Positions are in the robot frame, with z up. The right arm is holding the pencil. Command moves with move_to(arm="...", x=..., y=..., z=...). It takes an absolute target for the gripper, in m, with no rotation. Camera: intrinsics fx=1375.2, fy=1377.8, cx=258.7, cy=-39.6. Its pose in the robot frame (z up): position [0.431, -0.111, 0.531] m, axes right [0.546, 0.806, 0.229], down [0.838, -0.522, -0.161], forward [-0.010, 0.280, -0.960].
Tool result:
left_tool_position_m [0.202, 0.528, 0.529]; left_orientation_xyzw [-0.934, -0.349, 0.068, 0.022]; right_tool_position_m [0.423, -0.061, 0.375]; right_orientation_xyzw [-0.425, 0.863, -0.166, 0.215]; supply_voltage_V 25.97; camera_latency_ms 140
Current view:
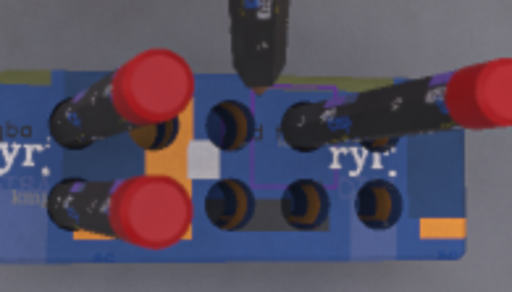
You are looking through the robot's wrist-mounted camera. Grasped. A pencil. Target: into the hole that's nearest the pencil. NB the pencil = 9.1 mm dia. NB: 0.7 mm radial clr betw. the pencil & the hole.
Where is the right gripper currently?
[0.423, -0.061, 0.375]
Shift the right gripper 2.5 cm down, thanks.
move_to(arm="right", x=0.423, y=-0.061, z=0.350)
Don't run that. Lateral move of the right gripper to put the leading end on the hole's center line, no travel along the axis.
move_to(arm="right", x=0.427, y=-0.063, z=0.375)
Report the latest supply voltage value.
25.97 V
